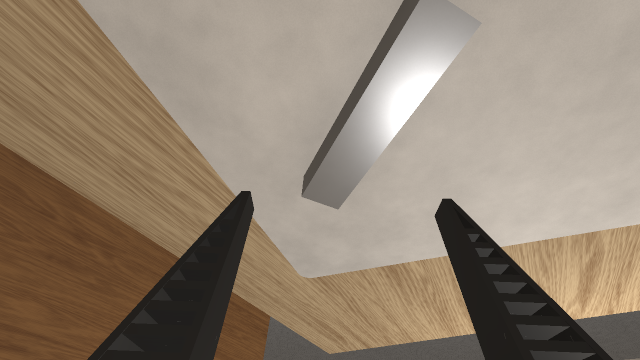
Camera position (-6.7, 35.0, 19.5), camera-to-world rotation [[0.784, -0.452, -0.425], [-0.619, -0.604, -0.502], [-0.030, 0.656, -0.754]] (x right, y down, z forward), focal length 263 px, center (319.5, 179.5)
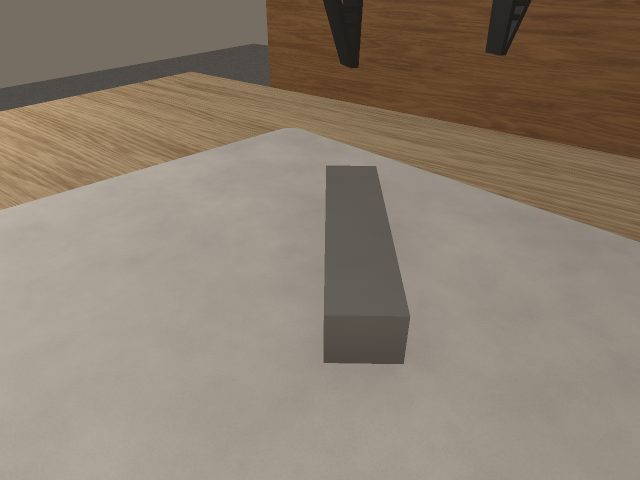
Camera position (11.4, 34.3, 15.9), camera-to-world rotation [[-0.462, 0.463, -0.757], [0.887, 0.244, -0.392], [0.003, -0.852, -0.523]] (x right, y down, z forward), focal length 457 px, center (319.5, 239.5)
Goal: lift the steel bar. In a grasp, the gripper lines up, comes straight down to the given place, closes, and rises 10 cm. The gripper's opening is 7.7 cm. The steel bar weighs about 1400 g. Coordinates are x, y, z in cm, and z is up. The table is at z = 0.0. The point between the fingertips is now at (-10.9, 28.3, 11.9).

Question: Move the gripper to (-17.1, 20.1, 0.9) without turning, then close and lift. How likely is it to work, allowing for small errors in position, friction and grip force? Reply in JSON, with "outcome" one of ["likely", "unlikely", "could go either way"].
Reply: {"outcome": "unlikely"}

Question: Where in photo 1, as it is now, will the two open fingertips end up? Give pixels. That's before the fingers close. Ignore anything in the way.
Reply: (297, 193) and (375, 196)

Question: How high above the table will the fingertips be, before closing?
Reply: 0.9 cm

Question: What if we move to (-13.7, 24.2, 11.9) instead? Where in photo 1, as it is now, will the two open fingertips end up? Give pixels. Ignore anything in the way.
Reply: (274, 265) and (418, 270)

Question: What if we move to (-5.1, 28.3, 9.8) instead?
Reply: (367, 97) and (569, 104)
